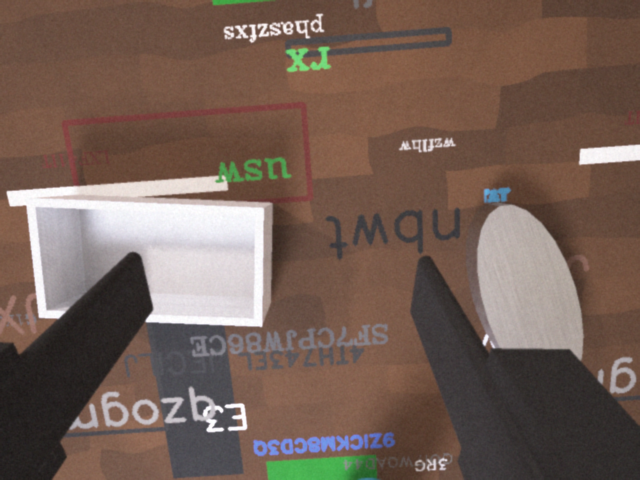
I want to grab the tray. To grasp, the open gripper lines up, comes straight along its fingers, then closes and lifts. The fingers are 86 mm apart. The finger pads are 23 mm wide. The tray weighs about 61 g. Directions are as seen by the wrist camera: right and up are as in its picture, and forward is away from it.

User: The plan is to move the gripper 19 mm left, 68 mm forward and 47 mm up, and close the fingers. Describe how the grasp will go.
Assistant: A finger hits the tray on the way in.
